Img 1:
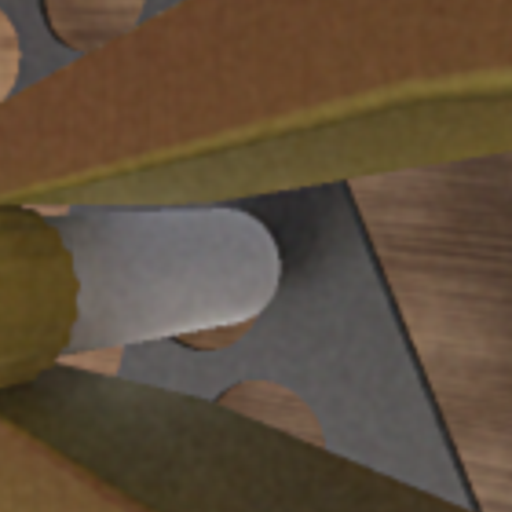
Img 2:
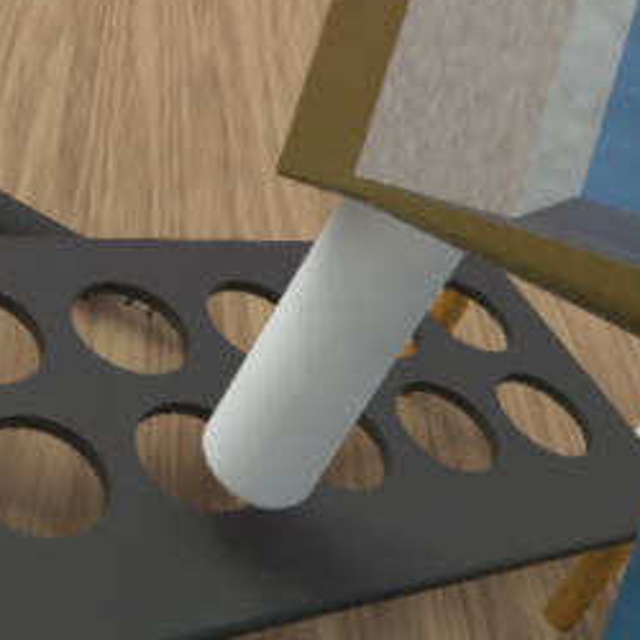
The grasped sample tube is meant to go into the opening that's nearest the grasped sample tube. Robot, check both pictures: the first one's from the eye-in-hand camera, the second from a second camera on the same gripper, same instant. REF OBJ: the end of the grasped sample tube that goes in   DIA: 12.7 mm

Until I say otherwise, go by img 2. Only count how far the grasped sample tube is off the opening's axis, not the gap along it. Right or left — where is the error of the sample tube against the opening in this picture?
Right
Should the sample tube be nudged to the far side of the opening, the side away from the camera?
Yes
